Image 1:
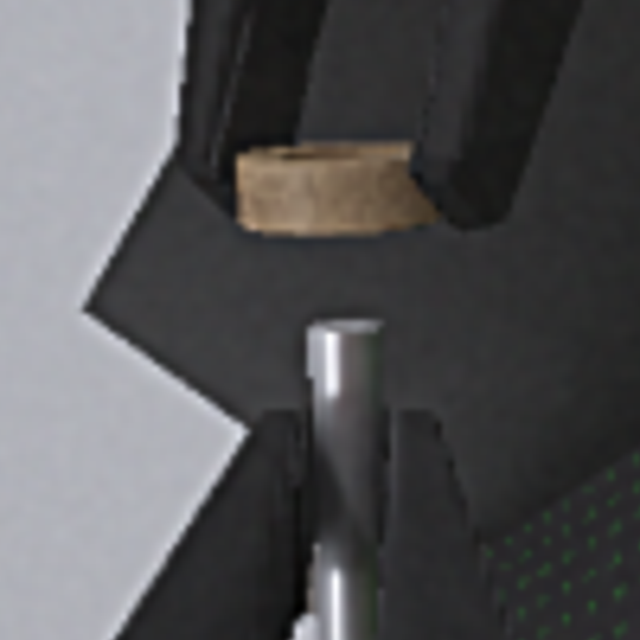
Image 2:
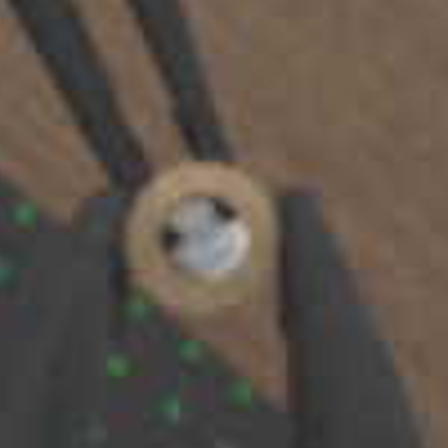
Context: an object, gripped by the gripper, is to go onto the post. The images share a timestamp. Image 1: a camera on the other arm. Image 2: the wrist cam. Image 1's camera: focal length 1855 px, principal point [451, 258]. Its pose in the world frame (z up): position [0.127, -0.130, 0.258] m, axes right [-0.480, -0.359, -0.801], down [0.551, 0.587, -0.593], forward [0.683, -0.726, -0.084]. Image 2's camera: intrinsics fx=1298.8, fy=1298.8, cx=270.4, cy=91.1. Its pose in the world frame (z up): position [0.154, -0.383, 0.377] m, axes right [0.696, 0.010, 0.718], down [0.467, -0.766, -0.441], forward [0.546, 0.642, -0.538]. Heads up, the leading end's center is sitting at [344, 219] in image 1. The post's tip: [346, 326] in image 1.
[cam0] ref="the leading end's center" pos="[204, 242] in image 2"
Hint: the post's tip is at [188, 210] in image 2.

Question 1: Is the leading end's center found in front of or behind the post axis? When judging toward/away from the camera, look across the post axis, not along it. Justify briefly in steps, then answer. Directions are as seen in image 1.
Leading end at [344, 219], post at [346, 326]
Gap along the axis ≈ 10.5 mm
Pushed straight on, it lands at [345, 316]
Its miss has a component of 10.0 px away from the viewer
Scale that way ≈ 1.49 px/mm
Offset = 10.0 / 1.49 = 6.7 mm
So: Behind
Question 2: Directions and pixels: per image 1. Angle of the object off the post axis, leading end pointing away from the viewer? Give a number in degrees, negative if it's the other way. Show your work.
If it were straight, the object would be seen about 84° from end-on
It's seen about 82° from end-on
Its rear end leans 84 - 82 = 2° toward the viewer, so its leading end points away from the viewer
So: 2
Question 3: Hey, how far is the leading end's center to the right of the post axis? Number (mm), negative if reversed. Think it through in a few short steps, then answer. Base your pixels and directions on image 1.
Leading end at [344, 219], post at [346, 326]
Gap along the axis ≈ 10.5 mm
Pushed straight on, it lands at [345, 316]
Its miss has a component of 0.4 px to the left
Scale that way ≈ 9.43 px/mm
Offset = 0.4 / 9.43 = 0.0 mm
So: 0.0
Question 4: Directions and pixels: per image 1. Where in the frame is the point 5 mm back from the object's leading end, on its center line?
[342, 173]
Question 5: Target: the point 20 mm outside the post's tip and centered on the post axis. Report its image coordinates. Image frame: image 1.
[342, 134]
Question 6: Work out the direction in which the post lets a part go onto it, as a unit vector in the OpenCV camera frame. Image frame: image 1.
[0.01, 0.99, 0.13]
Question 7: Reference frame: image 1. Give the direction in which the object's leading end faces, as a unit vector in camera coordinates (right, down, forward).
[0.03, 0.99, 0.16]
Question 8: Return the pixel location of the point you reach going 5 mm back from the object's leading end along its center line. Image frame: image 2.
[202, 238]
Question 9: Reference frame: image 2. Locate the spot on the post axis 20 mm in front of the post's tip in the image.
[179, 196]
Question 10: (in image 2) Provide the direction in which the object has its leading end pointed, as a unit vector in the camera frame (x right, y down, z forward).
[0.00, 0.23, 0.97]
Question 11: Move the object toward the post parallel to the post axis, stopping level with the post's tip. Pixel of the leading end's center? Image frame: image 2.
[207, 247]
